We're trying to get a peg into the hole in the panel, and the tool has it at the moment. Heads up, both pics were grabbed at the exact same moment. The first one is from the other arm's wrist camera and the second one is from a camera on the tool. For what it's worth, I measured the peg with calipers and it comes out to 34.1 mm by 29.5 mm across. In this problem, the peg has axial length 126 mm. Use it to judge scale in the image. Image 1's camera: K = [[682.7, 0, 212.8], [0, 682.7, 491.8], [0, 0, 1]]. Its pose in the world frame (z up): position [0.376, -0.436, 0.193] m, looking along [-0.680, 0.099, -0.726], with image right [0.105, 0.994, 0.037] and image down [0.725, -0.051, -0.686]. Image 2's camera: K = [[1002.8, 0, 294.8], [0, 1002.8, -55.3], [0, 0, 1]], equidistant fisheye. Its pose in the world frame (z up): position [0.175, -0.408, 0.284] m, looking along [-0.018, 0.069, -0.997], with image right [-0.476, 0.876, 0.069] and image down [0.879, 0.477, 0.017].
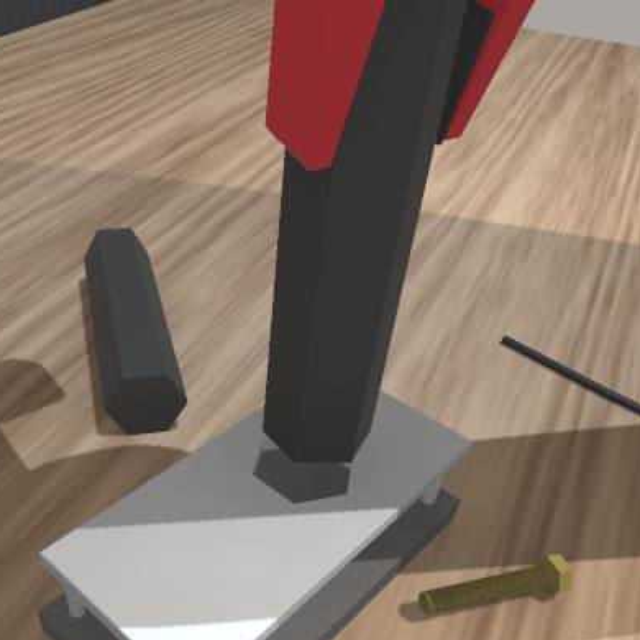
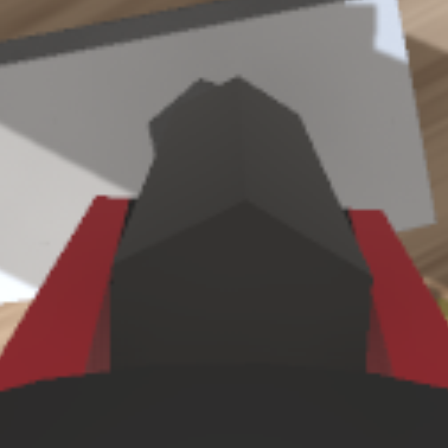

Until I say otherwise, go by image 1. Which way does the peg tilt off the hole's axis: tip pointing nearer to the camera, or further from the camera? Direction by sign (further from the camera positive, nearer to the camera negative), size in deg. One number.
-1
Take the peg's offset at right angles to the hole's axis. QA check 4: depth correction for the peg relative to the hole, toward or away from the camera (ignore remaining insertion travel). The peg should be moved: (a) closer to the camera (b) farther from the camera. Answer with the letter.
a
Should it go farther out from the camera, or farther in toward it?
Farther in toward the camera, 5.2 mm.
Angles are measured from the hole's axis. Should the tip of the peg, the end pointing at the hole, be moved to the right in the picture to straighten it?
No
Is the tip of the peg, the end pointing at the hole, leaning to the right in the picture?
Yes
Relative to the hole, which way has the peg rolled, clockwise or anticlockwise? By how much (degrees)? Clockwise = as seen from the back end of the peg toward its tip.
14 deg clockwise
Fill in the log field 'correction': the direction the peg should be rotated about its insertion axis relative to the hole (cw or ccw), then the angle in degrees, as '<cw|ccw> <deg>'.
ccw 14
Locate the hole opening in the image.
(303, 465)
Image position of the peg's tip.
(316, 430)
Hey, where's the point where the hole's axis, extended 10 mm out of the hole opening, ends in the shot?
(308, 442)
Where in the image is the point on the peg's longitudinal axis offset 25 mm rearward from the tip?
(326, 364)
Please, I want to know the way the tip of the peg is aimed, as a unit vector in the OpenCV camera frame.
[-0.01, 0.71, 0.71]
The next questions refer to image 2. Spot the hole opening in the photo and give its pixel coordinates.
(213, 146)
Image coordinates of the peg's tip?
(234, 146)
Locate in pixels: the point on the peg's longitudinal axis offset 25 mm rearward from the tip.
(235, 168)
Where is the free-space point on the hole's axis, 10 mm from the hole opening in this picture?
(213, 155)
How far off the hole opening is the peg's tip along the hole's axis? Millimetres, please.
10.8 mm
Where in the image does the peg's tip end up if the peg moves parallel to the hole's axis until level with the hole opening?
(234, 137)
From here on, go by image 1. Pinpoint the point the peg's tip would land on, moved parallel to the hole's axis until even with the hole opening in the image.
(311, 455)
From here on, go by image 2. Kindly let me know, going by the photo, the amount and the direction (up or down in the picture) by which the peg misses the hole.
Up, 2.1 mm
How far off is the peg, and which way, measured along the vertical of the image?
2.1 mm toward the top
